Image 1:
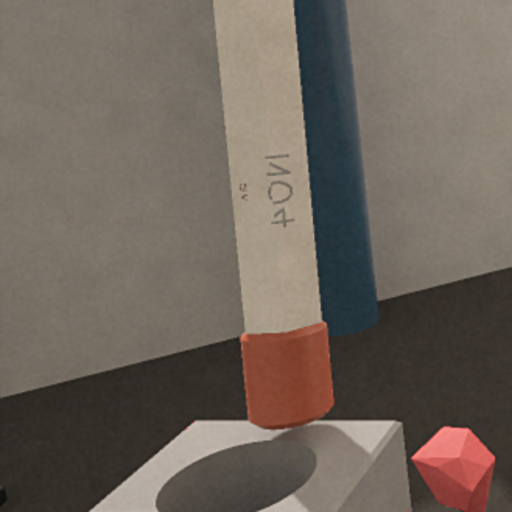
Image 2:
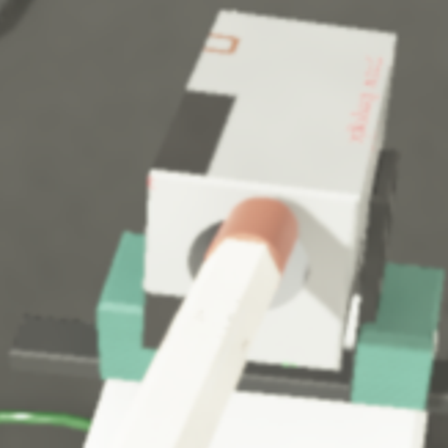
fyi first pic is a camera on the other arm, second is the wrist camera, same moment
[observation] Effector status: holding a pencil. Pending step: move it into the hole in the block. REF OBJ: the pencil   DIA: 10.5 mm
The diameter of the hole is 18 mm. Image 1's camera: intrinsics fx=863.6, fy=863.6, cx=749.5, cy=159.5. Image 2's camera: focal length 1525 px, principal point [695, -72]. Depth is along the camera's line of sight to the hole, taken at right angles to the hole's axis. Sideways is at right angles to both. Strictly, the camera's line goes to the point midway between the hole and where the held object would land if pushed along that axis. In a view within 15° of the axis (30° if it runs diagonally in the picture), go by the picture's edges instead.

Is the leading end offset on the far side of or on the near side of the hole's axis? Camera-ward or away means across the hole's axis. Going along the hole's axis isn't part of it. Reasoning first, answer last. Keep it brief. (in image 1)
Image 1: leading end at [292, 417], hole at [239, 478]
Image 2: leading end at [263, 225], hole at [248, 265]
Let g be the gap along the axis, d the offset away from image 1's camera, and s the offset to the right in image 1
s ≈ 7.1 mm
In image 1 it looks 6.0 mm out along the axis: 0.87 g + 0.49 d - 0.01 s = 6.0
In image 2 it looks -6.0 mm out along the axis: 0.64 g - 0.57 d - 0.51 s = -6.0
Solving: g = 2.8 mm, d = 7.4 mm
Answer: Far side

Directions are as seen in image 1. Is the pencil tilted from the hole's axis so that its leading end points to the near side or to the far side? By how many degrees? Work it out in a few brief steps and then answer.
If it were straight, the pencil would be seen about 63° from end-on
It's seen about 72° from end-on
Its tail end leans 72 - 63 = 9° to the far side, so its leading end points to the near side
Answer: Near side, 9 degrees

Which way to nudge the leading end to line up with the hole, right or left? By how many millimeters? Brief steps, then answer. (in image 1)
Leading end at [292, 417], hole at [239, 478]
Gap along the axis ≈ 2.9 mm
Pushed straight in, it lands at [295, 436]
Its miss has a component of 61.8 px right
Scale that way ≈ 8.76 px/mm
Offset = 61.8 / 8.76 = 7.1 mm
Answer: Left, 7.1 mm

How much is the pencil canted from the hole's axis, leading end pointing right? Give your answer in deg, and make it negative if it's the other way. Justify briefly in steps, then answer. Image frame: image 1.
Leading end at [292, 417]
50 mm back along its center line: [258, 55]
If it were straight, that would be at [242, 58]
The difference has a component of 19.4 px right
At about 8.86 px/mm, that's 19.4 / 8.86 = 2.2 mm
Its tail end leans asin(2.2 / 50) = 3° that way, so its leading end points left
Answer: -3
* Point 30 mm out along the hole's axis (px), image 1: [204, 258]
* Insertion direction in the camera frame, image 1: [0.00, 0.97, 0.24]
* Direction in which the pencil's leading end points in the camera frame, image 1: [0.05, 1.00, 0.09]
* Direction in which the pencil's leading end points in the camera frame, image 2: [-0.05, -0.29, 0.96]
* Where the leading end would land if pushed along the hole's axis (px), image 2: [267, 213]

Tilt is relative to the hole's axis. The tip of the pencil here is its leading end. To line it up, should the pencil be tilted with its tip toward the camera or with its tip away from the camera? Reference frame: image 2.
Tilt it 8° with its tip toward the camera.

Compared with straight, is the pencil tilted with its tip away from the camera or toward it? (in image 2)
It's tilted with its tip away from the camera.

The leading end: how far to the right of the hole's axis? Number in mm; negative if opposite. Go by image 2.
0.4
